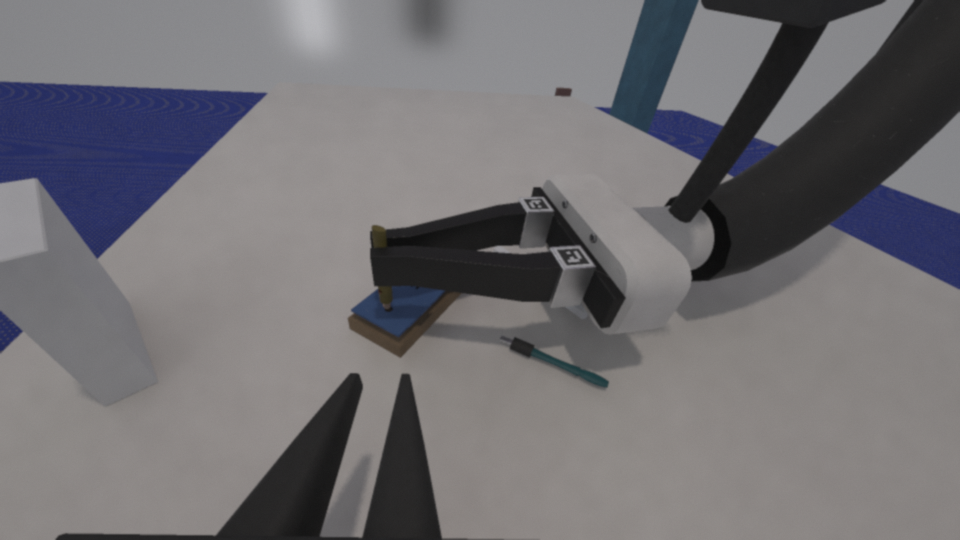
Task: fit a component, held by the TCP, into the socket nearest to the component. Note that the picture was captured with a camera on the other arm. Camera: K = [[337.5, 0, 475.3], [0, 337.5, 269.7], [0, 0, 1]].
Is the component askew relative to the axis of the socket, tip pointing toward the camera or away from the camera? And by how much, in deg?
2° away
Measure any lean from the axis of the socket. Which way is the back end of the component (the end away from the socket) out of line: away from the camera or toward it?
Toward it
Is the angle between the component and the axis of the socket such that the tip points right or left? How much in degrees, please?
0°
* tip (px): x=387, y=307
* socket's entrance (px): x=388, y=309
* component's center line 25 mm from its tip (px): x=383, y=274
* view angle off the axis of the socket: 46°
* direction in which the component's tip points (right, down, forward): [-0.09, 0.76, 0.65]
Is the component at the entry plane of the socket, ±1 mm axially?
yes
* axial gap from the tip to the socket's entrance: 0 mm
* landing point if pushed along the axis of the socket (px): x=387, y=307
